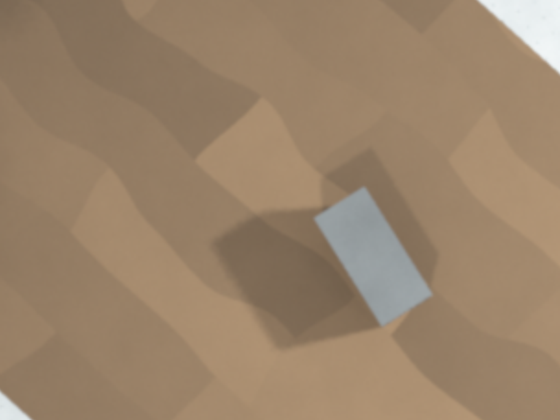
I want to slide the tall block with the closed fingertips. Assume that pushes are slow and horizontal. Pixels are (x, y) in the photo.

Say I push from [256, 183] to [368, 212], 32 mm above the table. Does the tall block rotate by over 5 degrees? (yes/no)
yes
